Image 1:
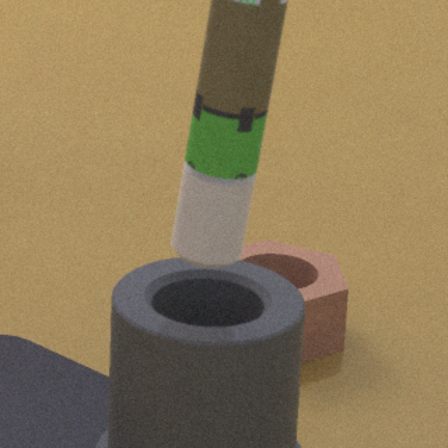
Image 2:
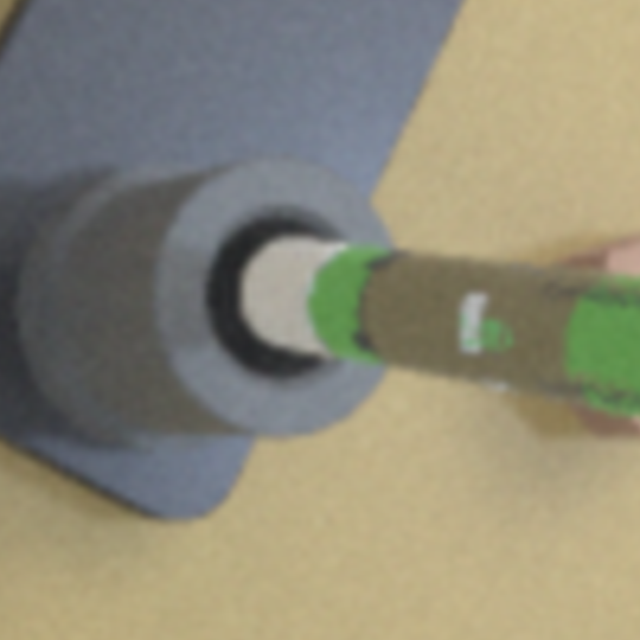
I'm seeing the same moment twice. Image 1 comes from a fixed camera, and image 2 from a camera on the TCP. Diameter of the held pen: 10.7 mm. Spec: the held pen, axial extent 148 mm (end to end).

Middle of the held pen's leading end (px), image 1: x=205, y=254
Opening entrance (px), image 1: x=208, y=297
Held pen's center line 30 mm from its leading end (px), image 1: x=237, y=67
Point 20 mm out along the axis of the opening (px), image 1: x=213, y=176
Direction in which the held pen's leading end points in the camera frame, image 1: [-0.13, 0.93, 0.35]
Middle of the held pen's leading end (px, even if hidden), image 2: x=286, y=292
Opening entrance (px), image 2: x=284, y=297
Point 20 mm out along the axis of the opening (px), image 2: x=377, y=288
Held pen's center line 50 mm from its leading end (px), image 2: x=574, y=335
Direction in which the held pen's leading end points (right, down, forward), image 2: [-0.50, -0.13, 0.86]
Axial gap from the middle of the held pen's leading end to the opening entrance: 9.3 mm
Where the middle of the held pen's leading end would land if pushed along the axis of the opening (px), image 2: x=245, y=296
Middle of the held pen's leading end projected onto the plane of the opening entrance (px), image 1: x=202, y=310
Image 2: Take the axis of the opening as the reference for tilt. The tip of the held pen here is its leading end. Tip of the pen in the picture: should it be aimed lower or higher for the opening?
lower
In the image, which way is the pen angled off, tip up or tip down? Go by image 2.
Tip up
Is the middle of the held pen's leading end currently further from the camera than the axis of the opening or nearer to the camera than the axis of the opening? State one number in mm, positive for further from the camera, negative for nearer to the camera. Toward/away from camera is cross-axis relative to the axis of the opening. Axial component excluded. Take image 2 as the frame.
-4.4
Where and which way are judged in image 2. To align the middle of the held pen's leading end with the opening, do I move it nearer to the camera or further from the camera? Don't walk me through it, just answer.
Further
